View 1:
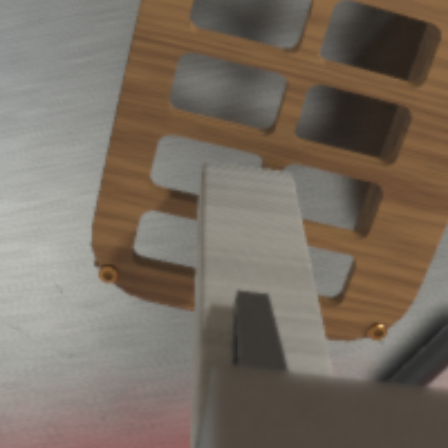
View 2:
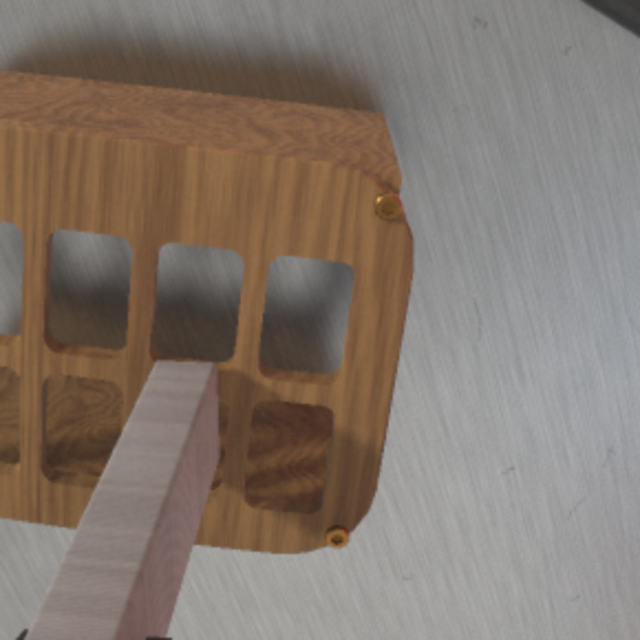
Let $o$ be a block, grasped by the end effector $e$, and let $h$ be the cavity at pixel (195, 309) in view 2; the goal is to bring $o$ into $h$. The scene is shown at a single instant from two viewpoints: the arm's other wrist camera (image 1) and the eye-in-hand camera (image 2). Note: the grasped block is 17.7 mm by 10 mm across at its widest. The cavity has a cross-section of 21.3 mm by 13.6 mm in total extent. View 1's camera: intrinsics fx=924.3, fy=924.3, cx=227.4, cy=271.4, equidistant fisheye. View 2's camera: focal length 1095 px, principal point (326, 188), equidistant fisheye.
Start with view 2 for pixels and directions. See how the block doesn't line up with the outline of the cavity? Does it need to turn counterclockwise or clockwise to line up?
clockwise

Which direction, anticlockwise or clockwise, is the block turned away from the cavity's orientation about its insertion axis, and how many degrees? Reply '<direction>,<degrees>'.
anticlockwise,6

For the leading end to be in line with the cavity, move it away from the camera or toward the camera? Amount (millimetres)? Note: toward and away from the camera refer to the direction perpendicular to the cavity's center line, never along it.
toward, 16.8 mm

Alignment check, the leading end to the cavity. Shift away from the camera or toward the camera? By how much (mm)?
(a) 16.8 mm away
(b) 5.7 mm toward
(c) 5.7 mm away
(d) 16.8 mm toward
d
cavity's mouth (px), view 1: (326, 203)
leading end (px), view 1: (244, 189)
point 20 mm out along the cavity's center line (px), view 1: (335, 254)
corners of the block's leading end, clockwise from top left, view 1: (203, 160), (293, 172), (284, 217), (197, 207)
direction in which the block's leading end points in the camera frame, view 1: [-0.02, -0.47, 0.88]
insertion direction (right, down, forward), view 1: [0.01, -0.54, 0.84]
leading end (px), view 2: (187, 410)
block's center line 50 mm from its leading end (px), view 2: (117, 597)
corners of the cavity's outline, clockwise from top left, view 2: (157, 240), (245, 251), (232, 375), (148, 365)
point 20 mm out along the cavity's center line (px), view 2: (181, 365)
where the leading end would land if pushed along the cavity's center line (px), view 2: (189, 404)
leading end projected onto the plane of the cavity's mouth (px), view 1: (244, 184)
